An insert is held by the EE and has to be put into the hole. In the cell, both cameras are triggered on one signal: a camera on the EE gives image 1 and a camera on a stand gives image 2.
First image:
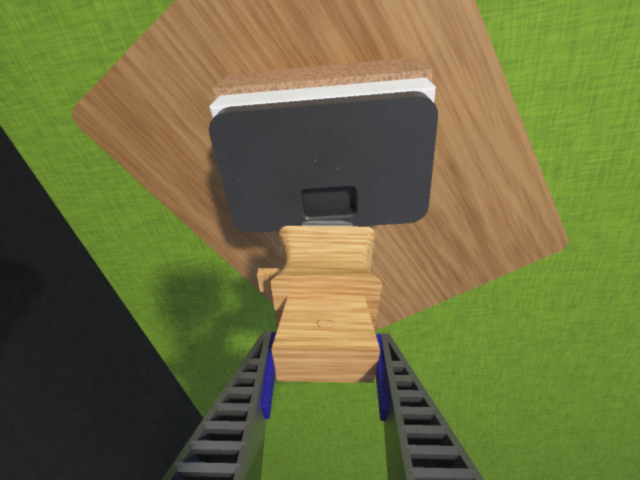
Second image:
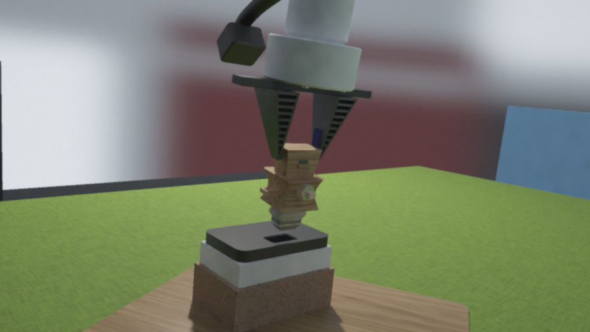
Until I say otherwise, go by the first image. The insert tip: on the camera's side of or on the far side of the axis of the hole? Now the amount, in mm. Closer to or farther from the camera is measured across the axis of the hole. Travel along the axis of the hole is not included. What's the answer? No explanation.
6 mm to the far side
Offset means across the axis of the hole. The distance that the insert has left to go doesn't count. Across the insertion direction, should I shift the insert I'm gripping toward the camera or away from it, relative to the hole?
I should shift it toward the camera.
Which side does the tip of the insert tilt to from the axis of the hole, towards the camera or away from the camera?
towards
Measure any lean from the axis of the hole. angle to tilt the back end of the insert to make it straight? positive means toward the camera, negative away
+6°
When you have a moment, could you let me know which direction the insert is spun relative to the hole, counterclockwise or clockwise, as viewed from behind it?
Clockwise
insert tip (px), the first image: (326,227)
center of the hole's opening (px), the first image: (329,203)
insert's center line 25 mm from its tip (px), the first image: (326,267)
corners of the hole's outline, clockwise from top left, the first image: (300,191), (355,187), (356,215), (304,218)
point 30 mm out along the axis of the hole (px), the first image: (328,241)
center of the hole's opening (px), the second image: (280,238)
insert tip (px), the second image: (285,228)
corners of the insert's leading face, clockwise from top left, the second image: (275,226), (289,225), (294,229), (280,230)
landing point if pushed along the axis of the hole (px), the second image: (283,240)
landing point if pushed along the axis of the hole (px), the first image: (327,214)
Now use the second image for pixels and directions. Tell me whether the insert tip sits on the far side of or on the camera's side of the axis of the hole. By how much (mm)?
6 mm to the camera's side
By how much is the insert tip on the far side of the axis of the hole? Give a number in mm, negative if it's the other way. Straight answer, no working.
-6
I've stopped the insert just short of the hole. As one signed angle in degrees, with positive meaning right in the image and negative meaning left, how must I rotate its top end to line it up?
-4°
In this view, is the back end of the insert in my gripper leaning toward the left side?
No
